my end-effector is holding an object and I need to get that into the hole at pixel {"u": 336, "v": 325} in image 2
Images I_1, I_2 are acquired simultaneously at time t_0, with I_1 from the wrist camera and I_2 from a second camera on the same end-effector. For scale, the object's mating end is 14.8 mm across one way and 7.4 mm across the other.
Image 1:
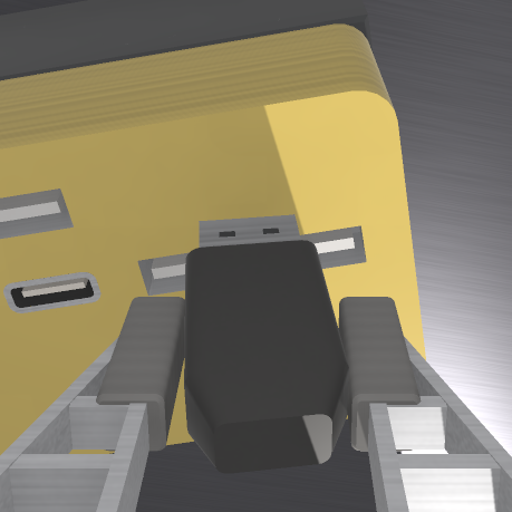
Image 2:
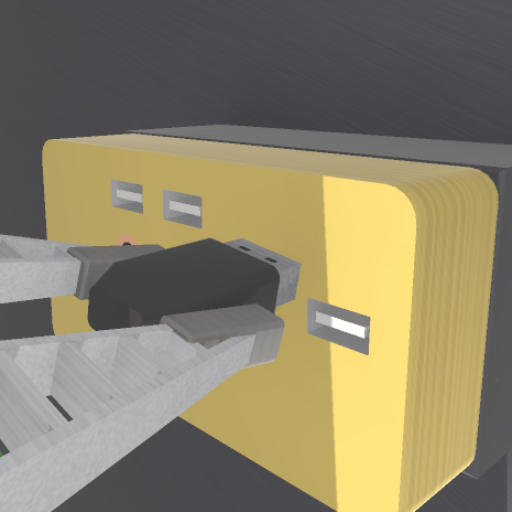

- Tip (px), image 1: (247, 237)
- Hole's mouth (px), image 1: (320, 250)
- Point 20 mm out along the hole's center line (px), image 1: (330, 335)
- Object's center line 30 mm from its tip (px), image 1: (266, 385)
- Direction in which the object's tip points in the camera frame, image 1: [-0.12, -0.37, 0.92]
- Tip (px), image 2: (268, 267)
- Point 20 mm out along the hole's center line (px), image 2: (267, 354)
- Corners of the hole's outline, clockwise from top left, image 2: (307, 297), (370, 317), (368, 355), (306, 333)
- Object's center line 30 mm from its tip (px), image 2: (154, 306)
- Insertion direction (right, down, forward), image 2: [0.74, -0.15, 0.66]
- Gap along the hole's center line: 8.7 mm
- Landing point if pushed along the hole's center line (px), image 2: (297, 259)
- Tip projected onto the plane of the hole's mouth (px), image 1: (248, 205)
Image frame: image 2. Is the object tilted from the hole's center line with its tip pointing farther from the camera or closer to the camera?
Farther
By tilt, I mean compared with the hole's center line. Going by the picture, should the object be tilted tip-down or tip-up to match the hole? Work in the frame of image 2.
tip-down
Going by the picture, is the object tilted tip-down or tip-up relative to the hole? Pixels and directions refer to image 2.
tip-up
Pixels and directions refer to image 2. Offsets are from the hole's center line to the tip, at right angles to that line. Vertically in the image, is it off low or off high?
High
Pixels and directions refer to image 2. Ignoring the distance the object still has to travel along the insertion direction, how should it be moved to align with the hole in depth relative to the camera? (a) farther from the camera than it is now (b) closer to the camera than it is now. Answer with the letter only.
b
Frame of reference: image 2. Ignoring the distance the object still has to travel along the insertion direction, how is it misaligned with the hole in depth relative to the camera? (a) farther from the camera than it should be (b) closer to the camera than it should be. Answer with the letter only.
a
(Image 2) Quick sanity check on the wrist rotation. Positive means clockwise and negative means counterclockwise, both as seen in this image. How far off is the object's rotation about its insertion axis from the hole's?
10°
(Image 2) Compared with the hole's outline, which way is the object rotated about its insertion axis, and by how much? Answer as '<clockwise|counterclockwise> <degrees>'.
clockwise 10
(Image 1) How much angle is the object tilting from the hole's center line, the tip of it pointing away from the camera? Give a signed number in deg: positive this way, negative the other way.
1
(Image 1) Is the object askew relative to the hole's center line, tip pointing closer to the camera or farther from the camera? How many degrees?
Farther, 1°
